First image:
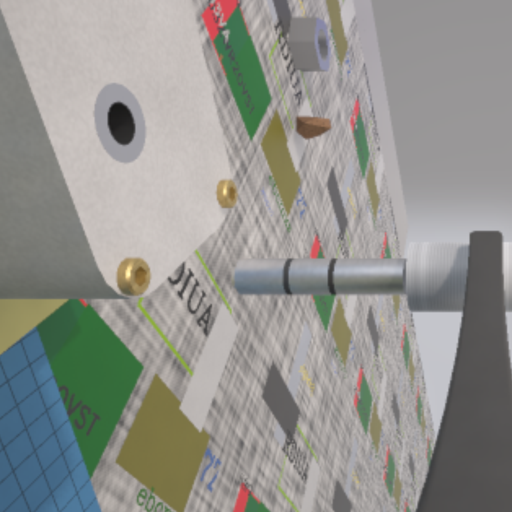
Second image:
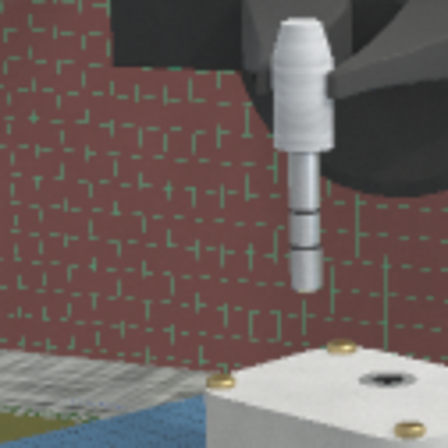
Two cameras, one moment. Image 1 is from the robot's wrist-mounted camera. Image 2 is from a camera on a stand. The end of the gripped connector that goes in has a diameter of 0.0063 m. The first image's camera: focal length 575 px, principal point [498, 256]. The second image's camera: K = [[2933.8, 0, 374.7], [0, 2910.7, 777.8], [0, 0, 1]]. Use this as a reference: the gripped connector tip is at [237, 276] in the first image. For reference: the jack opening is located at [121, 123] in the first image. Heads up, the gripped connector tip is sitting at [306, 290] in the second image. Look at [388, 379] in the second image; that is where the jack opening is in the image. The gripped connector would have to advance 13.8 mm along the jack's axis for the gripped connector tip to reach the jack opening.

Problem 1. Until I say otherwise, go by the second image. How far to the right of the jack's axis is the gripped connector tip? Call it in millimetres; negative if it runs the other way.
-16.5
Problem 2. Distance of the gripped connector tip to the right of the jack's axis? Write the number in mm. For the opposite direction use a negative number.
-16.5
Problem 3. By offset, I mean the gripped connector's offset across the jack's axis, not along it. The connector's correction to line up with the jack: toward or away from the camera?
Toward
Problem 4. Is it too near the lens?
No
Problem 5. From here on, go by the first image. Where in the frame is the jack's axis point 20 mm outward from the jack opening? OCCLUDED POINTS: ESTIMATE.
[249, 123]
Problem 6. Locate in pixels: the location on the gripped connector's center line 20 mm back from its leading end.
[353, 276]
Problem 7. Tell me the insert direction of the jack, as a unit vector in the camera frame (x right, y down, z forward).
[-1.00, 0.00, 0.00]
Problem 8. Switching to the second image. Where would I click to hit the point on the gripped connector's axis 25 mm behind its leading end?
[304, 170]
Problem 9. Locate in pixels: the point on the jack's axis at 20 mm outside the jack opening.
[387, 283]
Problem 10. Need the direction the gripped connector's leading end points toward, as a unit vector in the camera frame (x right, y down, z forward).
[0.01, 0.92, 0.40]
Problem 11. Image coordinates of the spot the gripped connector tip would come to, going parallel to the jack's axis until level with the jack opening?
[307, 354]
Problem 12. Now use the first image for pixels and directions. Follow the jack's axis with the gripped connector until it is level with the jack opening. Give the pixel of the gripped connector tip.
[157, 276]
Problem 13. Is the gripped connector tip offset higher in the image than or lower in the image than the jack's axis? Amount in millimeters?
25.0 mm lower
